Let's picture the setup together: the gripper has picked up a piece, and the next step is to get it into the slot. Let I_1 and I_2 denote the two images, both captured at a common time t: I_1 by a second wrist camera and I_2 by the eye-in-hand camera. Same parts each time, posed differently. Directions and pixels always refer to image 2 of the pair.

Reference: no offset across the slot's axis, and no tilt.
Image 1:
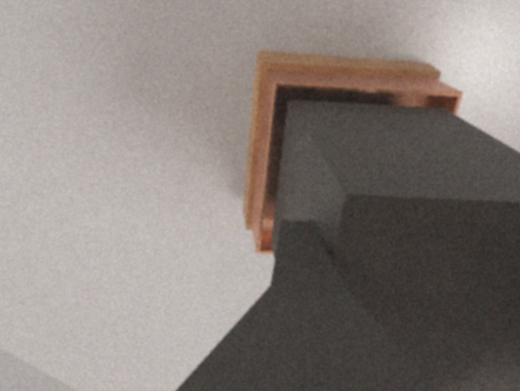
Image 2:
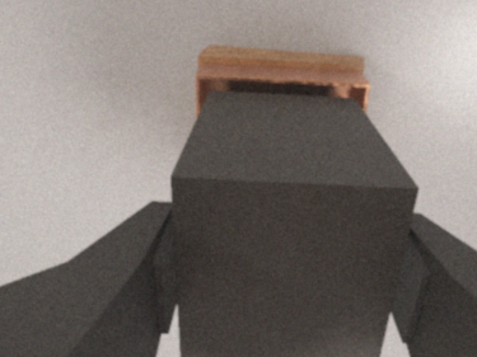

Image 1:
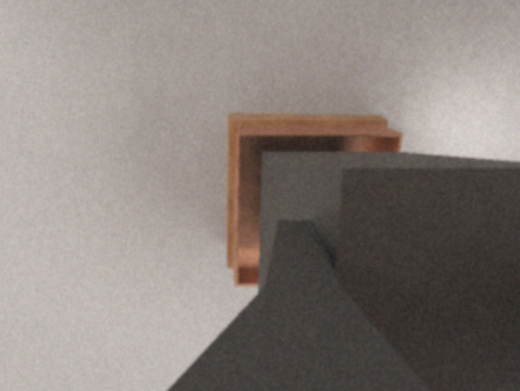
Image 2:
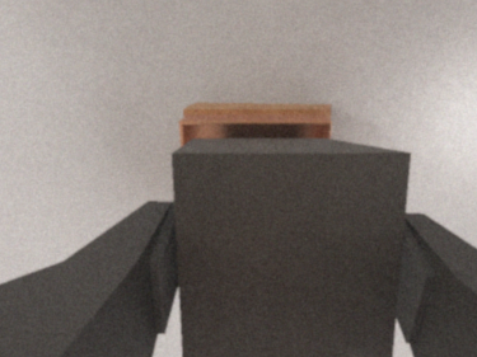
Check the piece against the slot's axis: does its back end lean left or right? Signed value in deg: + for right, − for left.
+5
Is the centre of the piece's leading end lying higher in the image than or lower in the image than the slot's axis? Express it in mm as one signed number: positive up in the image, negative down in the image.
+0.6
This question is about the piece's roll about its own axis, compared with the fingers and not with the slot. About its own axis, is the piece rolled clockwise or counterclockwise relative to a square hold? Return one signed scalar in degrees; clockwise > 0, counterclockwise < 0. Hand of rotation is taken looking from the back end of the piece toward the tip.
-3
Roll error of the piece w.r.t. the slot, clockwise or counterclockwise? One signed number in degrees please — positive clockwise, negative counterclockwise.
0
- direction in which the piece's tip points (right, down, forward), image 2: [-0.09, -0.30, 0.95]
